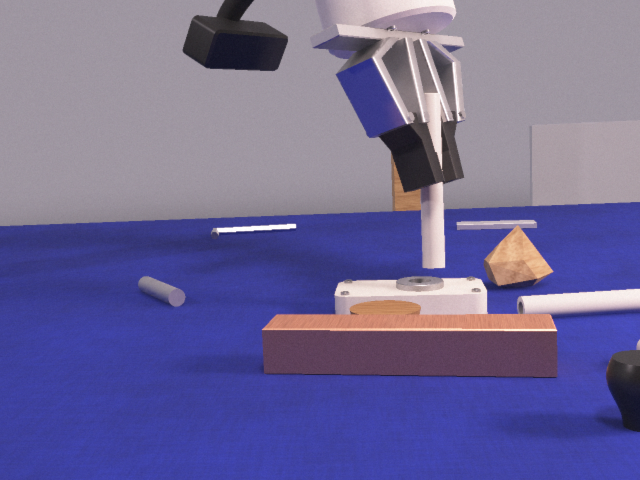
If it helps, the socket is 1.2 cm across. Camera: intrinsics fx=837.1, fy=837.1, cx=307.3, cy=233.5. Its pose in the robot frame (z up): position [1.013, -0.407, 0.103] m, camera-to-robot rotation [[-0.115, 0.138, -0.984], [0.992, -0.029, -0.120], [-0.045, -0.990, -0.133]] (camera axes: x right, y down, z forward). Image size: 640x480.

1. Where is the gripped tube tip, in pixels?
[433, 267]
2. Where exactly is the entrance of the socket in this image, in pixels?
[419, 280]
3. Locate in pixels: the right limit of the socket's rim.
[431, 280]
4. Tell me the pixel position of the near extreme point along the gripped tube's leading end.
[434, 268]
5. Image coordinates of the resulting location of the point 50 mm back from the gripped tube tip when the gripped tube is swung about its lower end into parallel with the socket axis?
[431, 171]
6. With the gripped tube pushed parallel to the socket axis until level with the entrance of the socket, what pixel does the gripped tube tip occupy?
[434, 281]
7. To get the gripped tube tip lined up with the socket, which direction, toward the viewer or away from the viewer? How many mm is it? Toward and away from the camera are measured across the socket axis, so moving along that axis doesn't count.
Unclear from this view: somewhere between 8.0 mm toward and 4.0 mm away. A closer look or another angle would help.
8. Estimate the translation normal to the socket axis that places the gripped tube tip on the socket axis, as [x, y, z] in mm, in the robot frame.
[-2.2, -7.6, 0.0]
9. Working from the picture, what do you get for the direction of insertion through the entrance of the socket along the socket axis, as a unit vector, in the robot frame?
[0.00, 0.00, -1.00]
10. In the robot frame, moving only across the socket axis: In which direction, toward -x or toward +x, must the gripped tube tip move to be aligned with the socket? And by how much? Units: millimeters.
Unclear from this view: somewhere between 5.0 mm -x and 7.0 mm +x. A closer look or another angle would help.
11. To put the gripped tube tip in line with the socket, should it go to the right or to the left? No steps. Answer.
left
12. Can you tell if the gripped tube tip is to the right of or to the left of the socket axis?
right
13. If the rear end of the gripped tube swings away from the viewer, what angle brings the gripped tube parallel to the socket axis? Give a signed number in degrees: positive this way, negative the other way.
-5.7
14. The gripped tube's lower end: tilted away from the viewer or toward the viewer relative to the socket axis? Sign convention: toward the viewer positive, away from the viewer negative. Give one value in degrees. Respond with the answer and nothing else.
5.7
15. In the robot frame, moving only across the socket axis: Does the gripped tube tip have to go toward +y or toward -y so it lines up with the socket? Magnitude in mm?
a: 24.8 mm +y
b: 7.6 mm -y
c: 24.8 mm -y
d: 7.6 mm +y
b
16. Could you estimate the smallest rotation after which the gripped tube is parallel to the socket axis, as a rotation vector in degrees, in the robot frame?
[0, 6, 0]
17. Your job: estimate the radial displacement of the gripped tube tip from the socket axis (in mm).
7.9 mm
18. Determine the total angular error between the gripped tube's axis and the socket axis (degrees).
5.7 degrees
